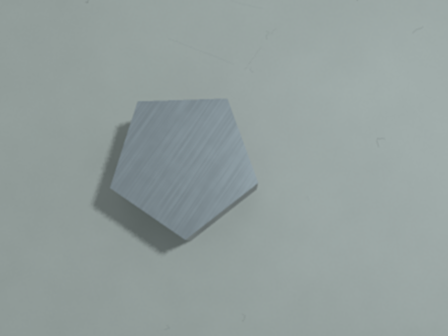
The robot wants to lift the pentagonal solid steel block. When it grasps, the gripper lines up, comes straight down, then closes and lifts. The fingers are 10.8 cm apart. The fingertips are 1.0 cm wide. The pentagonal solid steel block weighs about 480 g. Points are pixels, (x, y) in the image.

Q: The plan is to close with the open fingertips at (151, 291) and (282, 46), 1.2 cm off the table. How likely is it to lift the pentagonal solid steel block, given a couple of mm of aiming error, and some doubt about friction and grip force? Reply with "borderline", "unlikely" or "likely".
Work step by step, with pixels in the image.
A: Way in: clear.
The fingers overlap it by 2.1 cm from their tips.
Width at the pads: 4.3 cm
Once gripped, the pads press on it about 20° from head-on.
Weight: about 480 g
Center of mass: (186, 166), 1.1 cm horizontally from the middle of where it's gripped
The pads can hold that.
Answer: likely
